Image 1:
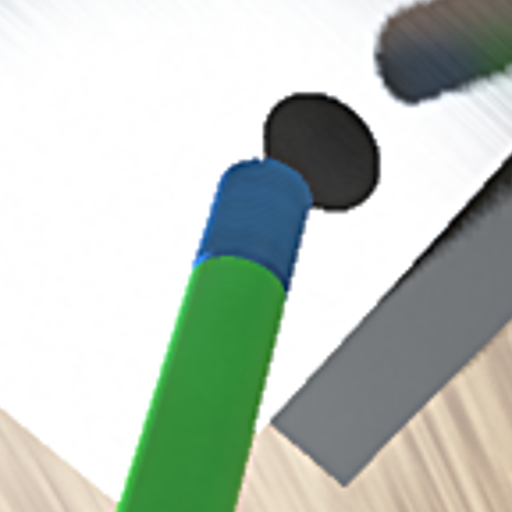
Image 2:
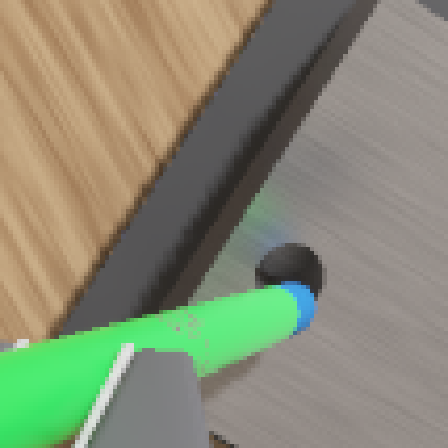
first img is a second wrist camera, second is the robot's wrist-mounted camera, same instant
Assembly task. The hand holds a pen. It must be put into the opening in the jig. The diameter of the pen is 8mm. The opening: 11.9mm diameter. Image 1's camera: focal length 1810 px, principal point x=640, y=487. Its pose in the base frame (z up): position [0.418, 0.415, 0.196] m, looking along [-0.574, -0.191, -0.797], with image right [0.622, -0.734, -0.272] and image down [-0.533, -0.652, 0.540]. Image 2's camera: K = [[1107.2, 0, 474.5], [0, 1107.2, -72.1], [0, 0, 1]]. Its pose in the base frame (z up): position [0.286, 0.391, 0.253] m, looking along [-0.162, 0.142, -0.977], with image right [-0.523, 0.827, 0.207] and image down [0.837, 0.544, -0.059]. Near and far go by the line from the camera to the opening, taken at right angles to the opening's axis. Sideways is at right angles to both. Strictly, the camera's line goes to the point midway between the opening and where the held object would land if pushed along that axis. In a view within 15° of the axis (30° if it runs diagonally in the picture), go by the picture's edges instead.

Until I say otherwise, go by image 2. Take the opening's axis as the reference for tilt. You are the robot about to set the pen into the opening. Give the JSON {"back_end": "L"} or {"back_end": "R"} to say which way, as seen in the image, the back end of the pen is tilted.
{"back_end": "L"}
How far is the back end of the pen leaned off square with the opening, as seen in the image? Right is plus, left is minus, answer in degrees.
-15°
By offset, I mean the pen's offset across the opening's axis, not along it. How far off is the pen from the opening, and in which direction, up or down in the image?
1.8 mm down
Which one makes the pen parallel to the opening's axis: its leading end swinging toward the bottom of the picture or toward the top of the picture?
Up
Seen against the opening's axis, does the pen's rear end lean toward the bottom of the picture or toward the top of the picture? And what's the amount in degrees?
Up, 11°
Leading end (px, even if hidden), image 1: x=266, y=188
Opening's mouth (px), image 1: x=321, y=153
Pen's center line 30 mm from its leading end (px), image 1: x=195, y=443
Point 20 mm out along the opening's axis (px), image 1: x=220, y=249
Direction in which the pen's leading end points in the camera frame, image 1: [0.04, -0.74, 0.68]
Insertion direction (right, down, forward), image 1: [0.27, -0.54, 0.80]
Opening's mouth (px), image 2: x=289, y=278
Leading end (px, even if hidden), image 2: x=292, y=307
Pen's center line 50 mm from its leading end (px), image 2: x=199, y=340
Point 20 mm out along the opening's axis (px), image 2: x=295, y=310
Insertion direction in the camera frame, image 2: [-0.21, 0.06, 0.98]
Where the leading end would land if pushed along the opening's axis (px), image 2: x=288, y=289
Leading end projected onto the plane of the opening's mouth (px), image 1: x=323, y=135
